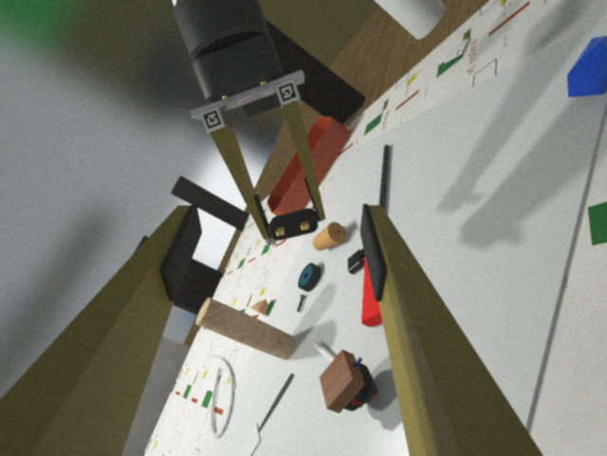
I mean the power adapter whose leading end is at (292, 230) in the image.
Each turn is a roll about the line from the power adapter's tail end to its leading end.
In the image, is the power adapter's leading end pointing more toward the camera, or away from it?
Toward
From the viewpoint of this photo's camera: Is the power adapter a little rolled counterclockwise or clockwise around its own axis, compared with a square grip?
Clockwise
